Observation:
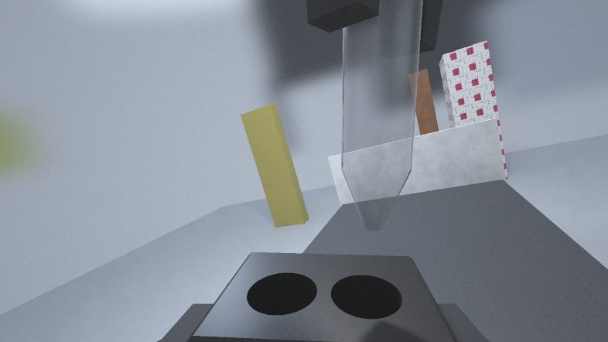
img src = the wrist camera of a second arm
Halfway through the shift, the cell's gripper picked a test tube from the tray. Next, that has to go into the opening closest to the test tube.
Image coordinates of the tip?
(373,227)

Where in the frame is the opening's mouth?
(365,294)

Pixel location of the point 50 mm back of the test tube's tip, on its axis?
(380,56)

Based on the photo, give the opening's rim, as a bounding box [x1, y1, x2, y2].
[331, 274, 402, 319]

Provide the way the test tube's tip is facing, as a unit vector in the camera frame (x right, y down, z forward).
[0.00, 0.98, 0.20]

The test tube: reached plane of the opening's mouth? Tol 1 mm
No

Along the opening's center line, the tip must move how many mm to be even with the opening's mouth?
24 mm

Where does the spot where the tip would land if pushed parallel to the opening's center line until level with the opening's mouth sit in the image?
(370,296)

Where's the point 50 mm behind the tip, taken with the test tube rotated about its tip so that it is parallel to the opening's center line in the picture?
(380,56)

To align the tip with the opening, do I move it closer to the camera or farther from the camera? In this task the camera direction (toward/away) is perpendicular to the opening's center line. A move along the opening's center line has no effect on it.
Farther

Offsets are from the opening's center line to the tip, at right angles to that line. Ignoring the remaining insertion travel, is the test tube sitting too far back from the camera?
No.

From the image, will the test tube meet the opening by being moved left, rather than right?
Yes

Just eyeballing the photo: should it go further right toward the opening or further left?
It should go further left.

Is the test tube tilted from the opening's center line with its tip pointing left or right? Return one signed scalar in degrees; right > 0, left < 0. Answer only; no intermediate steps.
0.0
